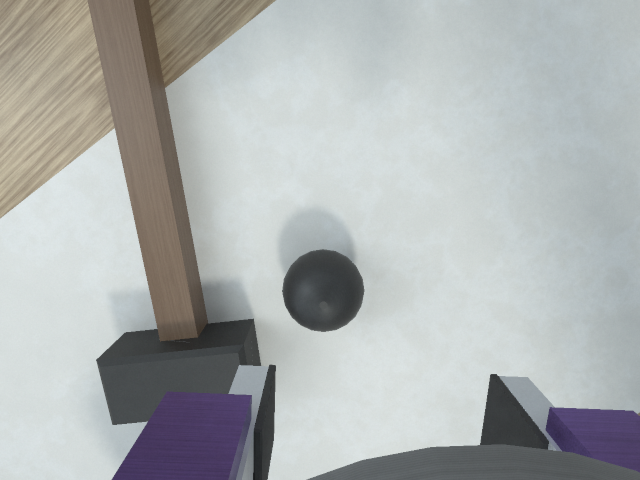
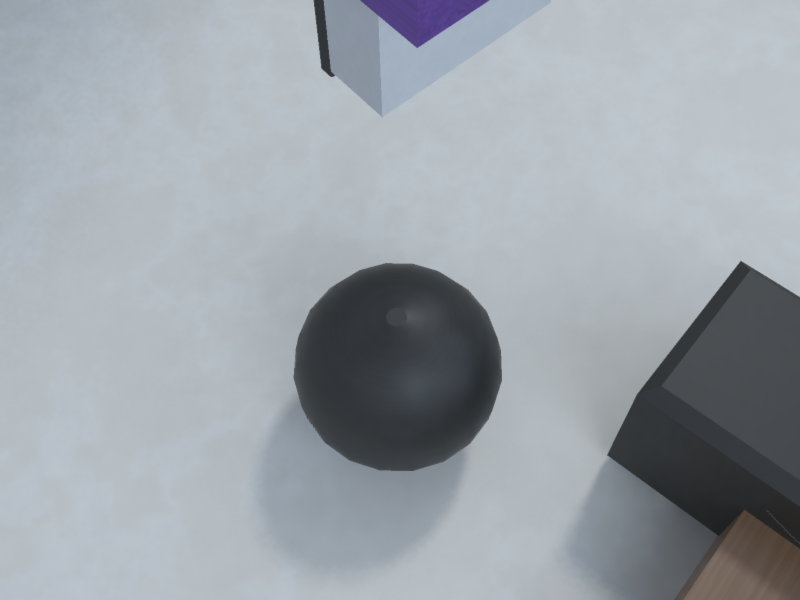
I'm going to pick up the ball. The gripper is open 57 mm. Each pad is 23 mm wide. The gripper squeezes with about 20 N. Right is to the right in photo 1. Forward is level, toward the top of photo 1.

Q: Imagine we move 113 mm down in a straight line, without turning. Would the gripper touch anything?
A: Yes
